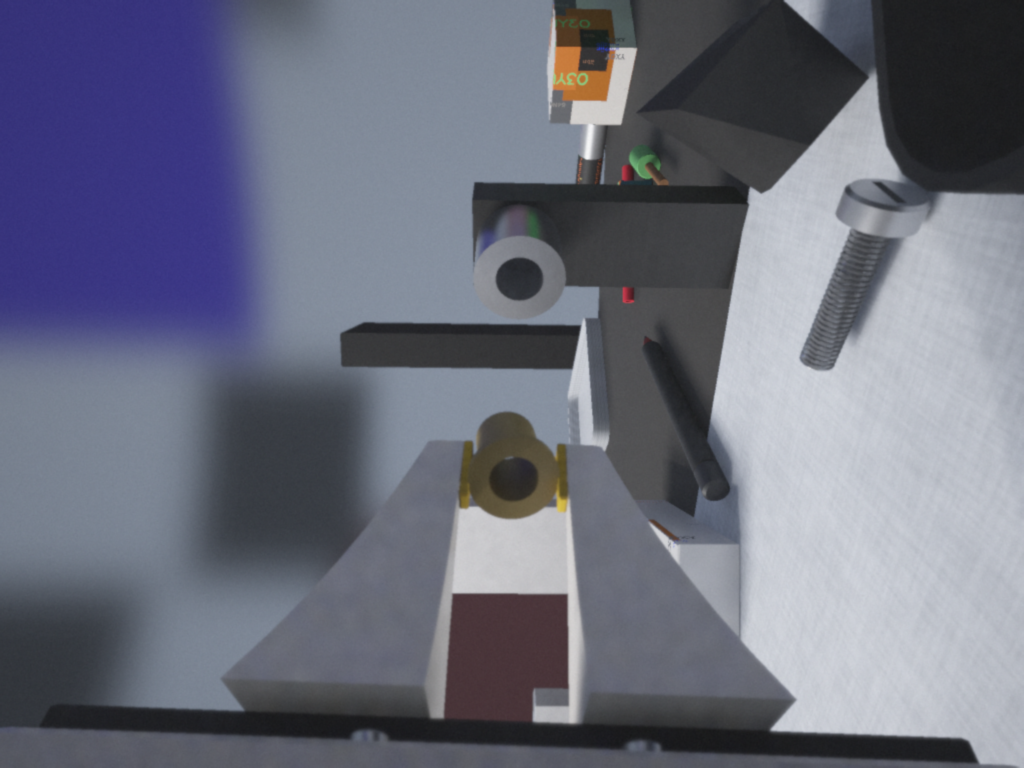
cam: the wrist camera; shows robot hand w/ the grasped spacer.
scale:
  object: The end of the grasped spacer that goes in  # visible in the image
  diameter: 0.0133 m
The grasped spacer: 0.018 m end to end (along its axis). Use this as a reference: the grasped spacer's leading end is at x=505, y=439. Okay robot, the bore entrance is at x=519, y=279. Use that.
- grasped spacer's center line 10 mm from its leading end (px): x=510, y=459
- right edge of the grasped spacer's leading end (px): x=535, y=437
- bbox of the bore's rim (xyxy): [495, 257, 543, 300]
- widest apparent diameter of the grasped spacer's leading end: 60 px
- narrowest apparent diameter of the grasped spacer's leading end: 54 px
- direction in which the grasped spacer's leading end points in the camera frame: [-0.10, -0.33, 0.94]
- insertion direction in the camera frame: [0.00, -0.60, 0.80]
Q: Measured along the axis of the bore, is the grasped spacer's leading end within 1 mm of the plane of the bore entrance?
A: no
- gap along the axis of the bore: 69.9 mm
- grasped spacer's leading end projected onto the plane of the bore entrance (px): x=506, y=288
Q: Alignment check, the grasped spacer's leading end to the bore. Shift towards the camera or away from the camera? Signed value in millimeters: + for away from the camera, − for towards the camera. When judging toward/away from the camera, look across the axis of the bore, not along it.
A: -3.2
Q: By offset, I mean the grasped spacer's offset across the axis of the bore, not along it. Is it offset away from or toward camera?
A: Away
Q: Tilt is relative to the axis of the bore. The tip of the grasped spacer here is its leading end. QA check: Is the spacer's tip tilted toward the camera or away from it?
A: The tip is tilted 17° away from the camera.
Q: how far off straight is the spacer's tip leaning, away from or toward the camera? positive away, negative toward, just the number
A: +17°
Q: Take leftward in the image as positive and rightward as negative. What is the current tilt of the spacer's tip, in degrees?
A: 6°
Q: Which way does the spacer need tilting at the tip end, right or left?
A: Right
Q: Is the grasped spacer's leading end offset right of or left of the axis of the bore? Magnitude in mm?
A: 4.2 mm left
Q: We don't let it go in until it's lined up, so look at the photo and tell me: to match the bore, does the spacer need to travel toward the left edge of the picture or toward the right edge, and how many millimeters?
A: Toward the right edge, 4.2 mm
